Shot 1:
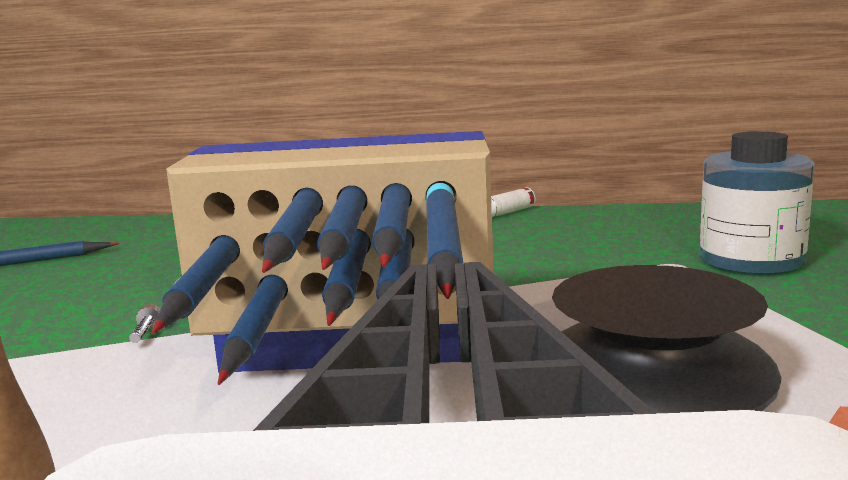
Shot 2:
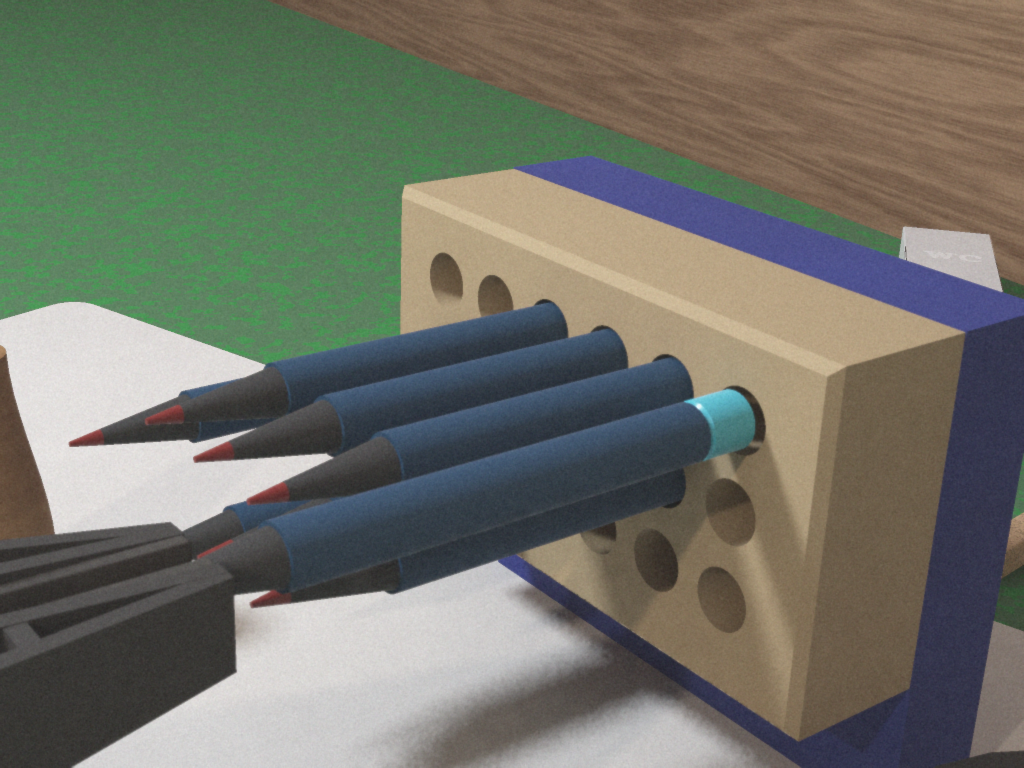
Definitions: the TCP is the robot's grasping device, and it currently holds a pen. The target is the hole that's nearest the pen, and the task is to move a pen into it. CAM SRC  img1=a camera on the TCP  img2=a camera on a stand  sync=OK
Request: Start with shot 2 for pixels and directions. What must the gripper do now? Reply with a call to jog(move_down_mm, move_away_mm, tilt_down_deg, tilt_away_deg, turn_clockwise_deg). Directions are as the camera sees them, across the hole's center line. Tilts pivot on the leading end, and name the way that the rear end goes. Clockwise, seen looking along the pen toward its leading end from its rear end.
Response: jog(0.4, -0.1, 0, 0, 0)
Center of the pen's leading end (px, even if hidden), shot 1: [440, 195]
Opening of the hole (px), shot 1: [441, 196]
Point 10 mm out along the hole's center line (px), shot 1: [441, 202]
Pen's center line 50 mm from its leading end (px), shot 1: [443, 234]
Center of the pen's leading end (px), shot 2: [737, 418]
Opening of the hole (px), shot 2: [739, 420]
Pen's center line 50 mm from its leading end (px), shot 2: [470, 498]
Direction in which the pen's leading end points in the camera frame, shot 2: [0.79, -0.20, 0.58]
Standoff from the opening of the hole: 0.2 mm
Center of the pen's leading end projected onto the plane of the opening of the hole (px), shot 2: [738, 417]
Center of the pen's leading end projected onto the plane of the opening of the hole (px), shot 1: [440, 195]
